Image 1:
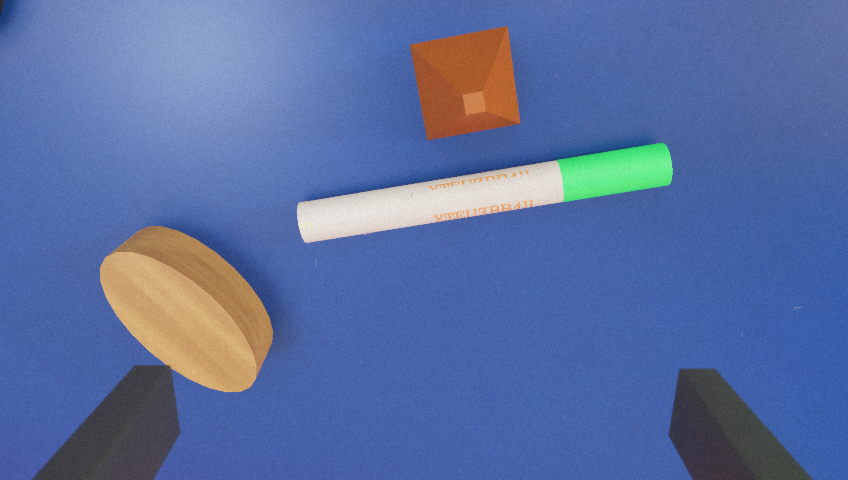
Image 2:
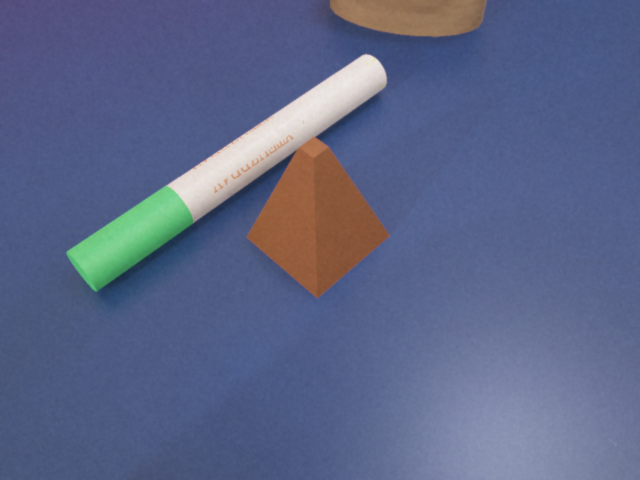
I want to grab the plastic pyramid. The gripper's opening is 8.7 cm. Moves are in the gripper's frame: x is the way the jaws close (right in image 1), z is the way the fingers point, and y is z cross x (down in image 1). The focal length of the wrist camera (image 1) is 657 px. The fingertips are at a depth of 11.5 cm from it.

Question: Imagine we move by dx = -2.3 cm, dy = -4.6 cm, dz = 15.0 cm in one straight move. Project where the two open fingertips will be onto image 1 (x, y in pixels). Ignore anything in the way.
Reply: (245, 55) and (483, 56)

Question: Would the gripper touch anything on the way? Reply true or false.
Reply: true

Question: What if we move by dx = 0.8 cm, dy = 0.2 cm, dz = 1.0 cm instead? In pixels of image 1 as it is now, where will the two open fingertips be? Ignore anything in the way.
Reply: (237, 381) and (695, 384)
